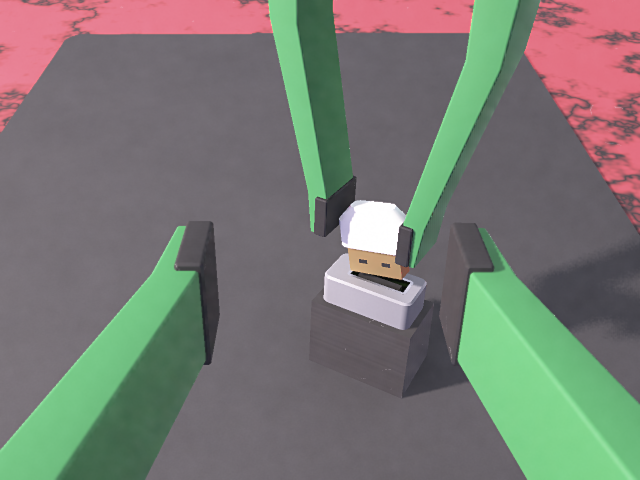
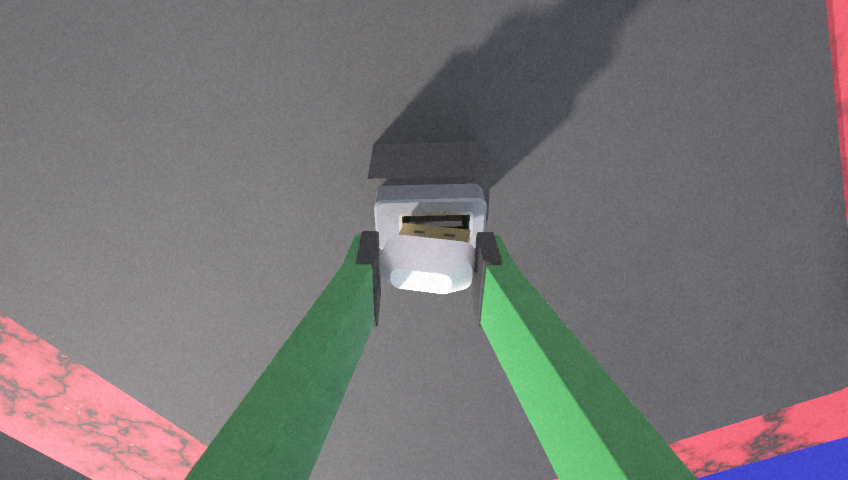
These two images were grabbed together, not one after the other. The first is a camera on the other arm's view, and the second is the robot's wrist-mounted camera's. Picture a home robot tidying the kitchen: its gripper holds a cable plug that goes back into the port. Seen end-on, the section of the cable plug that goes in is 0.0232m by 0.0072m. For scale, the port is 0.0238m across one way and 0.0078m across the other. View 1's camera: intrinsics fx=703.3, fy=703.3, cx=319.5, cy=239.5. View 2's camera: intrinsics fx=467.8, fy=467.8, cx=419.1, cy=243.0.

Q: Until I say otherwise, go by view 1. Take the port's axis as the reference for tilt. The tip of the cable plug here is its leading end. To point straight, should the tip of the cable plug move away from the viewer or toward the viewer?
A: away

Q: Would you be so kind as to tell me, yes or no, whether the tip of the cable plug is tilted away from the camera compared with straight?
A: No

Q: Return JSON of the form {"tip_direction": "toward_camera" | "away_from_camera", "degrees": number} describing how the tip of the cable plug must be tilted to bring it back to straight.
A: {"tip_direction": "away_from_camera", "degrees": 6}

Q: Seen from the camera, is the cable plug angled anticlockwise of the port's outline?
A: No

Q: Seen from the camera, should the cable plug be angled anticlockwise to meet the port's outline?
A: Yes

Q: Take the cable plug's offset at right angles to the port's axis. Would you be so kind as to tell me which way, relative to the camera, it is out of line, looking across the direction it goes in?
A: Toward the camera

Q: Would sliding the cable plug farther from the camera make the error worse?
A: No

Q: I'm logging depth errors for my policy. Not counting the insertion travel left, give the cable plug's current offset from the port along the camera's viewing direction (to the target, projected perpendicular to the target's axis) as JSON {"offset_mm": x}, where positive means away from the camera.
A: {"offset_mm": -1}

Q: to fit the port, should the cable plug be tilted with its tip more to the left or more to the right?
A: left

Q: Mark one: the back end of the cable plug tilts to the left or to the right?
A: left
